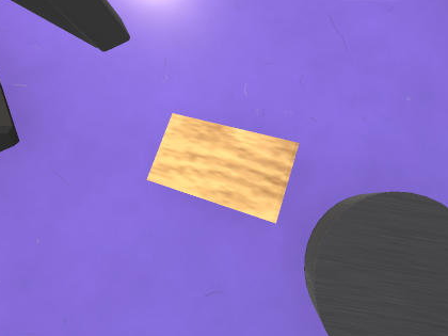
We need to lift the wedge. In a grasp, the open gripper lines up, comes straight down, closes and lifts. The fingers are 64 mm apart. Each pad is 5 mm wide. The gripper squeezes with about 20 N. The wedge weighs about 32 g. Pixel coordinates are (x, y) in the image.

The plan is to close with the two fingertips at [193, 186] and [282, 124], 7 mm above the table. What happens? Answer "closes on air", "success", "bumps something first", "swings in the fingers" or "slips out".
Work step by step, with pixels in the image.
Way in: a finger hits the wedge at [193, 191].
Answer: bumps something first
